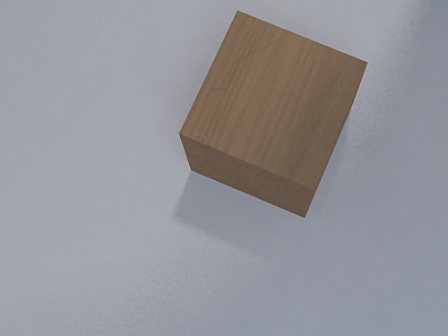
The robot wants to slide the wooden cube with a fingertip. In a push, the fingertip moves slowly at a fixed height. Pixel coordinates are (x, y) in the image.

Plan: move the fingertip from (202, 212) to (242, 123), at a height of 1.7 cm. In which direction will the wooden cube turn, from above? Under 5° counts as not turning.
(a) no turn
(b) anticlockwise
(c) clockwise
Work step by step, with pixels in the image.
In the image, it goes mostly up.
The center of mass is at (273, 120). Projected to the push's height, it's at (272, 126).
The push's line passes left of the center of mass.
Pushing up, left of the center of mass, turns it clockwise.
Answer: c
